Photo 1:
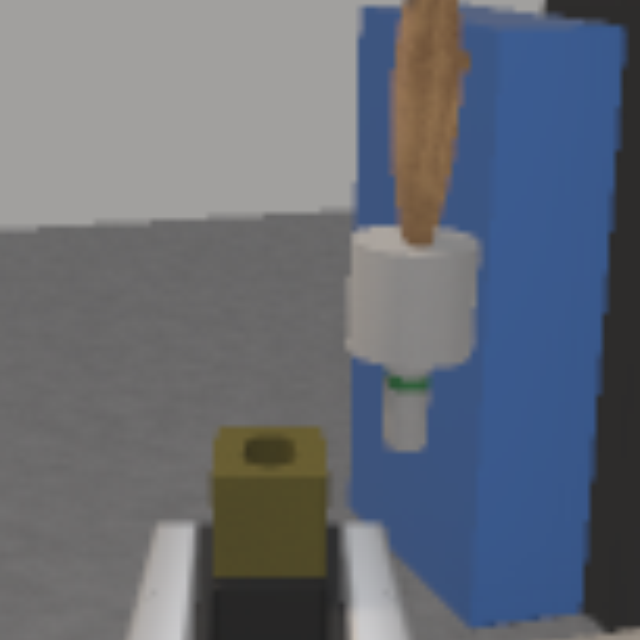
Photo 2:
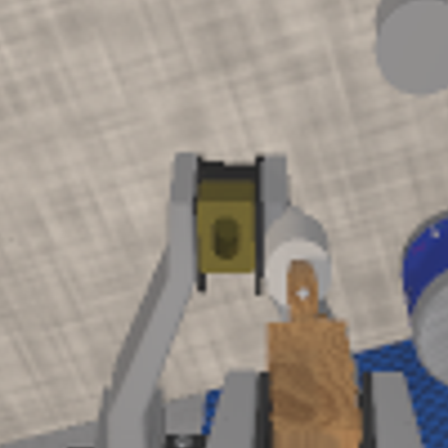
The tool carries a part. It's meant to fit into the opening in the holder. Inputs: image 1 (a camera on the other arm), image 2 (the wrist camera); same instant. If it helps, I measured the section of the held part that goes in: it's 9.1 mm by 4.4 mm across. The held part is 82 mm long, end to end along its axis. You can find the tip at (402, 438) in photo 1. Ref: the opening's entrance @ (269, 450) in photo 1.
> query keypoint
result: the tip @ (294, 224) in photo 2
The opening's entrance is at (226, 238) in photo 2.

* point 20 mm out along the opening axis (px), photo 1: (269, 266)
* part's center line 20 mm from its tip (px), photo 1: (414, 258)
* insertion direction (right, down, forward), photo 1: [0.00, 0.95, 0.32]
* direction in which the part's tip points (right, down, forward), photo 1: [-0.03, 0.94, 0.35]
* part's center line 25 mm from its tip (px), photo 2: (299, 282)
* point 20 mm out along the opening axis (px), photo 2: (222, 281)
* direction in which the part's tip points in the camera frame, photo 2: [-0.06, -0.55, 0.83]
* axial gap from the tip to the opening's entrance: 0 mm
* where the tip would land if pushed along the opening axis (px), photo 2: (294, 224)
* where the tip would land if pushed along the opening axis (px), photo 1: (402, 441)
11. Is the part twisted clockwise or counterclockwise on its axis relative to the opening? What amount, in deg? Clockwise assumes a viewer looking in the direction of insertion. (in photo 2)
Hard to tell from this view: probably between 15 degrees clockwise and 13 degrees counterclockwise. I'd look again from closer, or from another side.
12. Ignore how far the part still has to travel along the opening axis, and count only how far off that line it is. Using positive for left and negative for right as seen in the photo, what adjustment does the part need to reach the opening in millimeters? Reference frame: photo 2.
+14 mm
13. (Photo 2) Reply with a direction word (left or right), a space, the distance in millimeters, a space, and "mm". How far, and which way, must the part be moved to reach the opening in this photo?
left 14 mm
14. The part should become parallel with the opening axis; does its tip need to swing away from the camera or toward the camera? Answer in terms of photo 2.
away
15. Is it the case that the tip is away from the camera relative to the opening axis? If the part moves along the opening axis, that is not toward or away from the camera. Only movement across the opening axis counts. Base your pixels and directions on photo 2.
no
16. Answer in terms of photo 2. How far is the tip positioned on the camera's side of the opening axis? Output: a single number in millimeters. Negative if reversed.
4
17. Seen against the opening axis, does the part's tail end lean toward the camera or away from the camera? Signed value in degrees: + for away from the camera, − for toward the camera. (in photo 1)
-2
